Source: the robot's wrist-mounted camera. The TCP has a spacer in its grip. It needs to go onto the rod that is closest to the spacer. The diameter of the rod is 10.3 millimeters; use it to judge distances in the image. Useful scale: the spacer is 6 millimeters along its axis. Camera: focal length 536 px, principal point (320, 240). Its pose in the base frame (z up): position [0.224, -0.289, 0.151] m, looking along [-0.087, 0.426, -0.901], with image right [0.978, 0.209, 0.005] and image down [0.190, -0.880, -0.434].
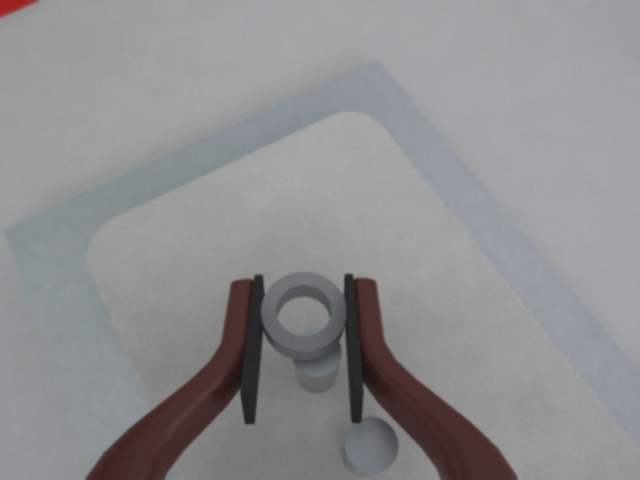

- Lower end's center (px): (303, 320)
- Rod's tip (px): (316, 351)
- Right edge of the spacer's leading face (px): (344, 319)
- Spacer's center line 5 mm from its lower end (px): (304, 311)
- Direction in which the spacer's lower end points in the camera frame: [-0.04, 0.52, 0.85]
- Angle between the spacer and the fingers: 70 deg
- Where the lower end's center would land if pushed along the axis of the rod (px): (303, 322)
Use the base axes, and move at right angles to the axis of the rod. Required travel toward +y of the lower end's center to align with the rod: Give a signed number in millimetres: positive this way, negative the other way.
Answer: -5.4
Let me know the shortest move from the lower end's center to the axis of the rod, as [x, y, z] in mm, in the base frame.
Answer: [4.0, -5.4, 0.0]
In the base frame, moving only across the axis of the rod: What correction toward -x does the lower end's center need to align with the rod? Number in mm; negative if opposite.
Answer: -4.0
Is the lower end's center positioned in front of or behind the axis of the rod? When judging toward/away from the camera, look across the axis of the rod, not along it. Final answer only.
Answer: Behind
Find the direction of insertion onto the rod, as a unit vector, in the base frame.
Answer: [0.00, 0.00, -1.00]
